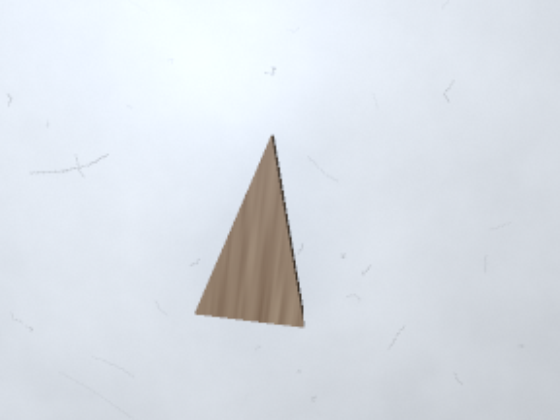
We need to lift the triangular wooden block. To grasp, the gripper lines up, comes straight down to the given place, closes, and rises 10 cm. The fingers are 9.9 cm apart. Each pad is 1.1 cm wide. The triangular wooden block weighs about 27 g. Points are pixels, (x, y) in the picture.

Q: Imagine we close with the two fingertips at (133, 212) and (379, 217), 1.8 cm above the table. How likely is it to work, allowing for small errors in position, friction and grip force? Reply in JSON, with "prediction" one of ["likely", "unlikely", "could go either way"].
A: {"prediction": "likely"}
